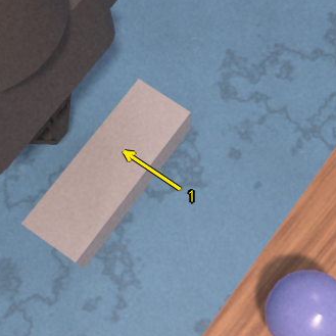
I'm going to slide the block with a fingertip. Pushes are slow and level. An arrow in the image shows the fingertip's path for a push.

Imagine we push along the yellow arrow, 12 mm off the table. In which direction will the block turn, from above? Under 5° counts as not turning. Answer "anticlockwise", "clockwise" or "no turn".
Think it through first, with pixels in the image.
The push goes from [179, 188] to [124, 152].
In the image, it goes mostly left.
The center of mass is at [111, 172].
The push's line passes above the center of mass.
Pushing left, above the center of mass, turns it counterclockwise.
Answer: anticlockwise
